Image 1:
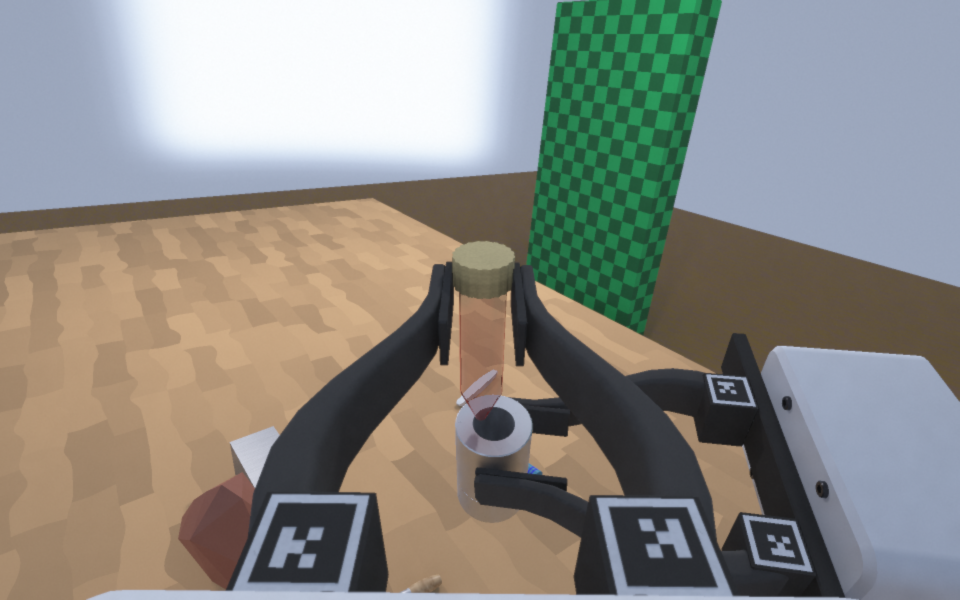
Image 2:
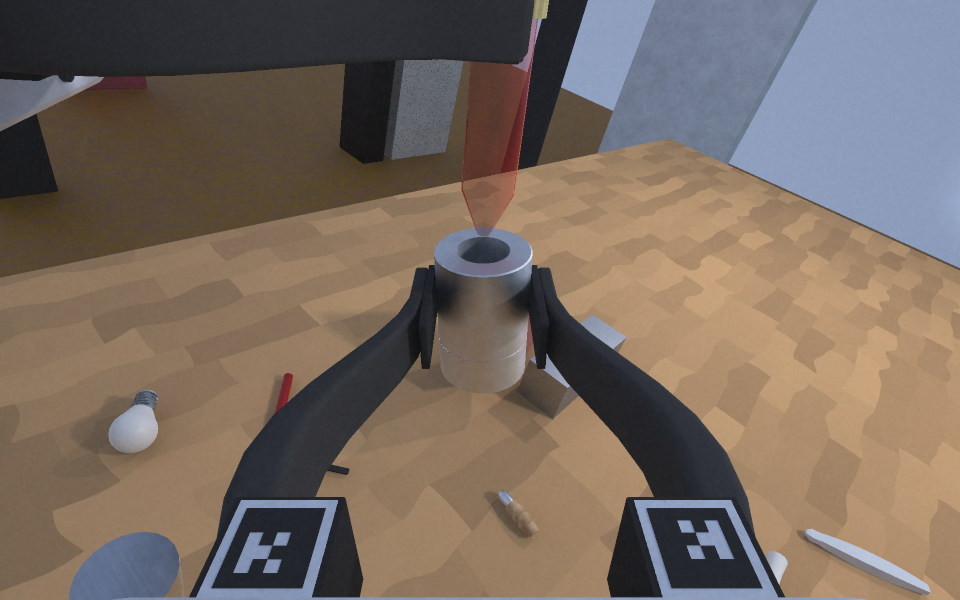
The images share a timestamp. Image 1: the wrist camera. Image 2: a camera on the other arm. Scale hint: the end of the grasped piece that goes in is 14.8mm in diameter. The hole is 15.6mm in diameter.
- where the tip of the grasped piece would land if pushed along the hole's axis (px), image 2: (483, 241)
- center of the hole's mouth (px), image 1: (493, 423)

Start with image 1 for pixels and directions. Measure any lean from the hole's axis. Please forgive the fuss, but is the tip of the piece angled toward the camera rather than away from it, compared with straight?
Yes

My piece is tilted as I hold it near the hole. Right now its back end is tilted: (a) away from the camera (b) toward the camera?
a
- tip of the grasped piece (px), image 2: (483, 233)
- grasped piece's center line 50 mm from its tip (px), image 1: (482, 301)
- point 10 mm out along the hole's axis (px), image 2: (483, 217)
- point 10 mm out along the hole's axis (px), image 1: (494, 405)
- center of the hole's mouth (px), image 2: (483, 249)
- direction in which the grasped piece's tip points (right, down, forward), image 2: [-0.09, 0.82, 0.56]
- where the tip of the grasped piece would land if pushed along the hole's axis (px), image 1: (480, 421)
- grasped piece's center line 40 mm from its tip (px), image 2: (498, 89)

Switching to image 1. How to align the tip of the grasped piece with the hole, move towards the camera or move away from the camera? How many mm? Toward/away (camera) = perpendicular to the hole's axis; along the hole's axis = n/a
towards, 1 mm
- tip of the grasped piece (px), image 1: (480, 416)
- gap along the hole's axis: 3 mm

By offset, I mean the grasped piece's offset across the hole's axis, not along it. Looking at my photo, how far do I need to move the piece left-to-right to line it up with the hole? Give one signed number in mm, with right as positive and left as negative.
+5 mm

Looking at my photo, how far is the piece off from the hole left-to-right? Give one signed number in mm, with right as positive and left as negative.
-5 mm
